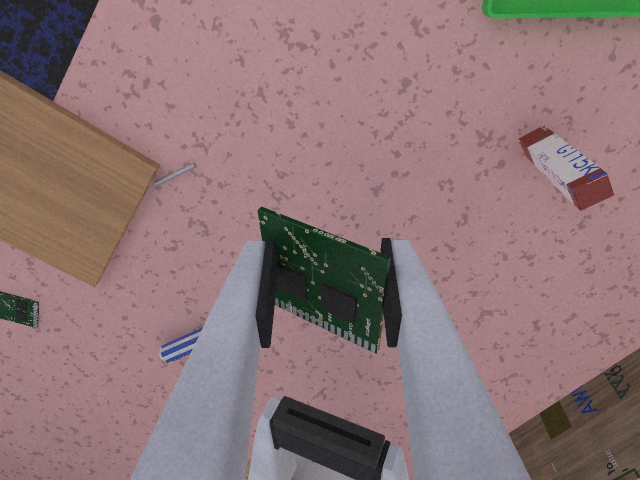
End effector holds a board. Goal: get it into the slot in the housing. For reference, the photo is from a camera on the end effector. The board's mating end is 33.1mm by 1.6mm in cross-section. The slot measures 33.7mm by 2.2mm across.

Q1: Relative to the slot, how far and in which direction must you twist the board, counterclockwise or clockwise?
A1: Twist it 7° counterclockwise.
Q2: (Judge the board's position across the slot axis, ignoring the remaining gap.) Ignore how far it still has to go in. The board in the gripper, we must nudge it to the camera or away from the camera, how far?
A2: Away from the camera, 2.0 mm.
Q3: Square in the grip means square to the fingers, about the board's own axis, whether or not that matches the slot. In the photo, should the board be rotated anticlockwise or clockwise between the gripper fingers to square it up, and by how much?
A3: It should be rotated 30° anticlockwise between the fingers.
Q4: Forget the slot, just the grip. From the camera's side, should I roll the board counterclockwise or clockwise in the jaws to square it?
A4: counterclockwise
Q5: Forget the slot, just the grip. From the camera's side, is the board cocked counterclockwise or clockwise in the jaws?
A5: clockwise
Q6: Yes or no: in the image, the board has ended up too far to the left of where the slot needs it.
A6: Yes
